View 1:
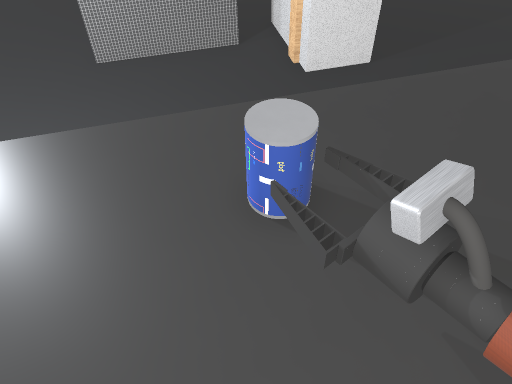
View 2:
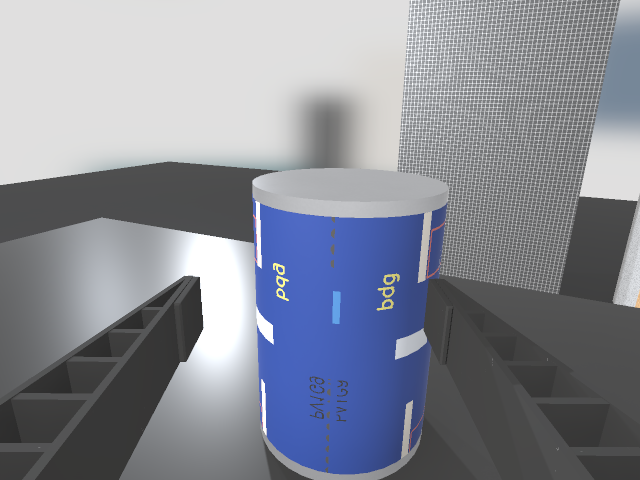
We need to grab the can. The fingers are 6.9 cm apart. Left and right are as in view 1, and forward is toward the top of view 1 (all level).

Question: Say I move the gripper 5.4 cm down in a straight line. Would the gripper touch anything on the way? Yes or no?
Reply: Yes
